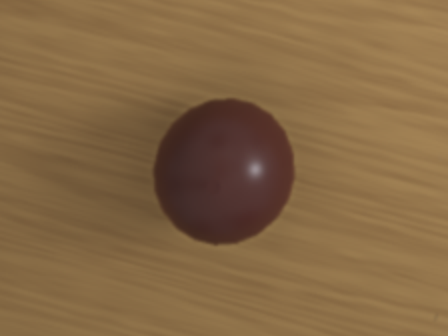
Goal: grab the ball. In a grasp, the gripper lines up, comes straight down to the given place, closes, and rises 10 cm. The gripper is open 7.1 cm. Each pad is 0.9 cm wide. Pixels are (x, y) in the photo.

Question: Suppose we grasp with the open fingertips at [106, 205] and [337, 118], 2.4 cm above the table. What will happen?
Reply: It's held firmly, and lifts cleanly.
